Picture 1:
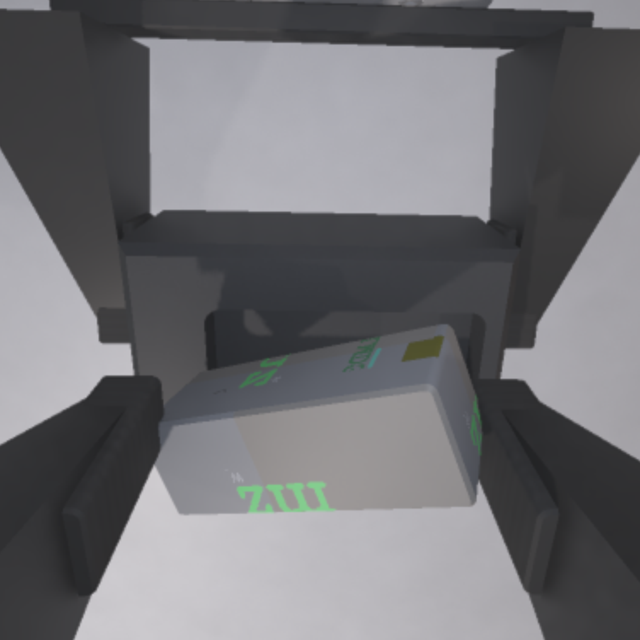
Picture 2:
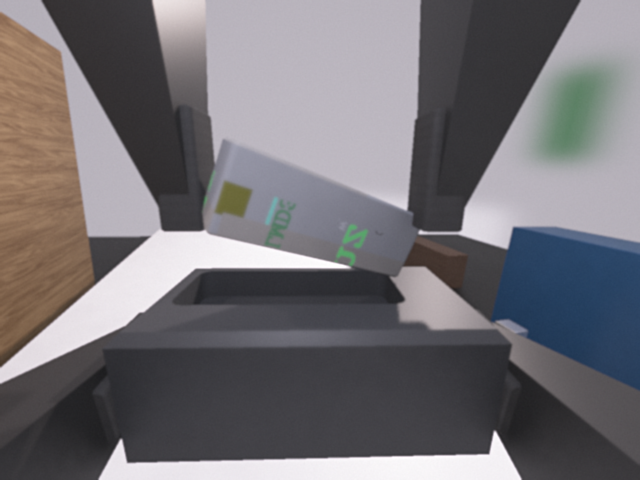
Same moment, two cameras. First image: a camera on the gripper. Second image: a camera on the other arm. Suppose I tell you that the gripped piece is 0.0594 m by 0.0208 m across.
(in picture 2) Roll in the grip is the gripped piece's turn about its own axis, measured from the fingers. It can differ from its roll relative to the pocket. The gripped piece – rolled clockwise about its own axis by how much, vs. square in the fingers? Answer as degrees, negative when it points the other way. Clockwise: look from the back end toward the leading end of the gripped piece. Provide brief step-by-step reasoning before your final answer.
Across its leading end, its midline runs from (205, 221) to (378, 264)
Square in the fingers, that would run from (212, 211) to (394, 279)
So it's rolled about 24° counterclockwise
Answer: -24
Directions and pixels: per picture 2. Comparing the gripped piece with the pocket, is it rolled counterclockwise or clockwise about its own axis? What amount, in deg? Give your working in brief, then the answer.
Across its leading end, its midline runs from (205, 221) to (378, 264)
Matched to the pocket, that would run from (212, 211) to (394, 279)
So it's rolled about 23° counterclockwise
Answer: Counterclockwise, 23 degrees
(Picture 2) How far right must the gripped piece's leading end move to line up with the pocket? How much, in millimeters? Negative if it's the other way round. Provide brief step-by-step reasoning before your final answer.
Leading end at (306, 246), pocket at (292, 285)
Gap along the axis ≈ 12.1 mm
Pushed straight in, it lands at (307, 284)
Its miss has a component of 14.4 px right
Scale that way ≈ 3.26 px/mm
Offset = 14.4 / 3.26 = 4.4 mm
Answer: -4.4
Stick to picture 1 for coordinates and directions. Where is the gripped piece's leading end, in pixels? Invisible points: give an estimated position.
(326, 393)
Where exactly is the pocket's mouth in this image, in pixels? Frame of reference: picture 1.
(344, 360)
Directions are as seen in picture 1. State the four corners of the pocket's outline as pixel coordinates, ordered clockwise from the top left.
(203, 309), (488, 313), (474, 407), (209, 405)
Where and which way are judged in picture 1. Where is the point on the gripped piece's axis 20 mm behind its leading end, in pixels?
(284, 460)
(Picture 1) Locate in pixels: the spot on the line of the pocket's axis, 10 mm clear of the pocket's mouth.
(347, 385)
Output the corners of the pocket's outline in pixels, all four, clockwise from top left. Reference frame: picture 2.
(166, 305), (203, 271), (385, 270), (409, 303)
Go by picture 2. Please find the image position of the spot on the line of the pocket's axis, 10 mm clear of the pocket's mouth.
(292, 254)
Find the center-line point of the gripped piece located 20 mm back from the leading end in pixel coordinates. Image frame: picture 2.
(332, 183)
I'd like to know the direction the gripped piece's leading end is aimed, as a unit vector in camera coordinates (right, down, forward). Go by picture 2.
[-0.37, 0.91, 0.21]
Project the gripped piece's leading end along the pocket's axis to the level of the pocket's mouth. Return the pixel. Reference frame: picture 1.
(325, 362)
